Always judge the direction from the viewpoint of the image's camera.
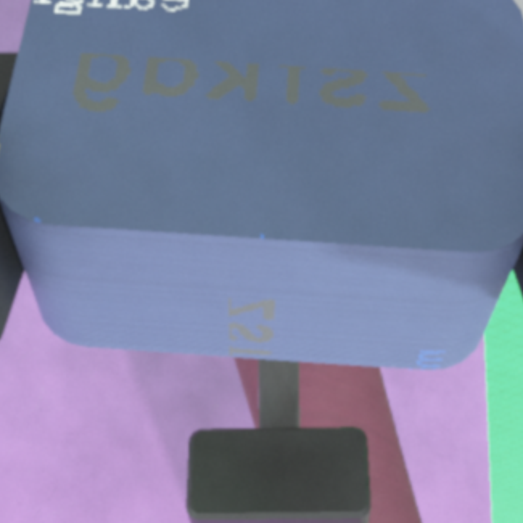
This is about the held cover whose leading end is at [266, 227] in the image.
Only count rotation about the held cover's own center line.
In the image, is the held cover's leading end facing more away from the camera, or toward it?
away
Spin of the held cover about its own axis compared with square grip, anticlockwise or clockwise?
clockwise
